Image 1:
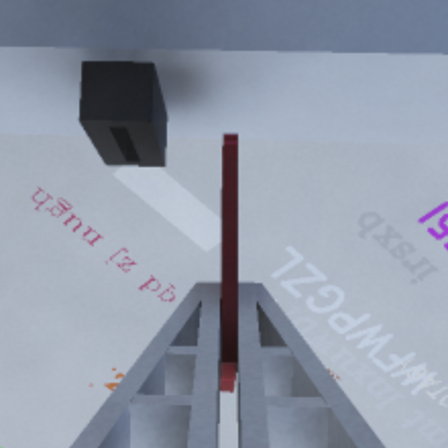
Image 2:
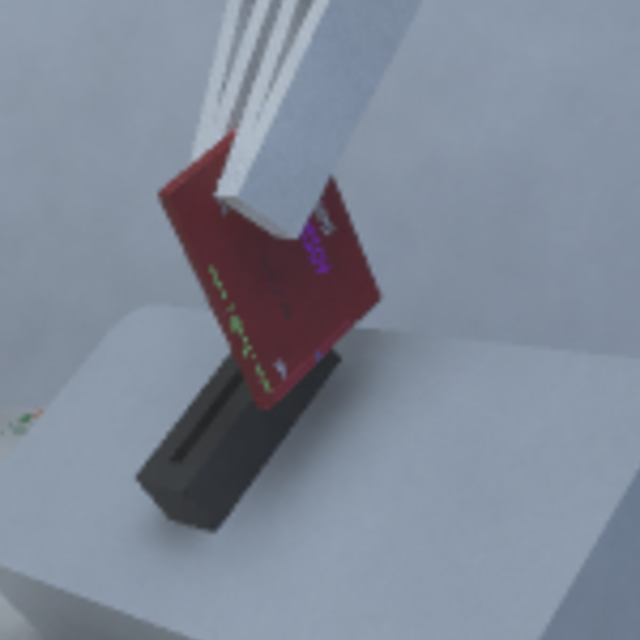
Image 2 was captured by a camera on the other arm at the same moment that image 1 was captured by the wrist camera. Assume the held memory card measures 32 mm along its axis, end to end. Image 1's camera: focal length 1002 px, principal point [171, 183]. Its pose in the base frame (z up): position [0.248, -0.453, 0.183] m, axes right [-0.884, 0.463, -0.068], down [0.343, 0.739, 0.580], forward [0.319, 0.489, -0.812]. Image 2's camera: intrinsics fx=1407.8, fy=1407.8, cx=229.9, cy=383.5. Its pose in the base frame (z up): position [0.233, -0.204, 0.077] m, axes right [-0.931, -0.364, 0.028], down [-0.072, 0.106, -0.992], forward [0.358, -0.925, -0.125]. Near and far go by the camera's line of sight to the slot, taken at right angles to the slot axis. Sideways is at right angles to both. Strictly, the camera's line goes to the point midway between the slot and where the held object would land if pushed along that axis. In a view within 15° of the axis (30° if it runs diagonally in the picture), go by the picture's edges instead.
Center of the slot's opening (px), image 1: [126, 145]
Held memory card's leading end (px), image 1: [229, 164]
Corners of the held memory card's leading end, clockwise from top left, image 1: [222, 132], [237, 132], [234, 191], [221, 191]
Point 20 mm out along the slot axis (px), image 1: [120, 272]
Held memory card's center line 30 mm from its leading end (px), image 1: [228, 365]
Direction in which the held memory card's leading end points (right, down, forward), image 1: [0.02, -0.94, 0.35]
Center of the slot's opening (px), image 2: [224, 395]
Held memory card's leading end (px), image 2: [322, 352]
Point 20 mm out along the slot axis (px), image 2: [147, 293]
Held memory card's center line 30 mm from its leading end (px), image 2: [235, 152]
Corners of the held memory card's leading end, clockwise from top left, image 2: [258, 407], [371, 297], [383, 299], [270, 410]
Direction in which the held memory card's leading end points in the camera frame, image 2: [0.38, 0.78, 0.50]
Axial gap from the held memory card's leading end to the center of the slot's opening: 4 mm
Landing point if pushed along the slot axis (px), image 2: [336, 372]
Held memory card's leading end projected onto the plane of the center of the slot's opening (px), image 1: [229, 138]
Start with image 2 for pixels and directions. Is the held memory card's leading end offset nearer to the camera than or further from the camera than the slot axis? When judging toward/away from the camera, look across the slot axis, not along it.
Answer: Nearer
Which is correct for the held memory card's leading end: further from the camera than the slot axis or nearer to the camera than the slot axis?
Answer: Nearer
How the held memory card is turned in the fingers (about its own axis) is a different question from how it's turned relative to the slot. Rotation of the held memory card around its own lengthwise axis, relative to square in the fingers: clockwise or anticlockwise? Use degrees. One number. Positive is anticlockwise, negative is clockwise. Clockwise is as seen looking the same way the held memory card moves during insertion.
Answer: -1
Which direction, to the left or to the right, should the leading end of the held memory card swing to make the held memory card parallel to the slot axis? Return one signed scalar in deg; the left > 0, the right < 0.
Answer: -9
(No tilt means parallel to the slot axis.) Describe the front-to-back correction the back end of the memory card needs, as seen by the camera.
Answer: Leaning toward the camera
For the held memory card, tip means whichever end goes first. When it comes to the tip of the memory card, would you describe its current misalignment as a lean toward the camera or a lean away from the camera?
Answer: Toward
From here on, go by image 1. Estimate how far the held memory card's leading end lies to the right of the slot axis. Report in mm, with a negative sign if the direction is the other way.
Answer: 16
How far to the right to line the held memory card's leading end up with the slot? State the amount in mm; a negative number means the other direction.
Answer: -16
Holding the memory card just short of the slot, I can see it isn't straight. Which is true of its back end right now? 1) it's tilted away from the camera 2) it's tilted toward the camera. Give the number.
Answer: 2
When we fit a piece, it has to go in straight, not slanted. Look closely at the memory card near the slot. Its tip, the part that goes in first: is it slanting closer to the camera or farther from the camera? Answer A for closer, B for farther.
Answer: B
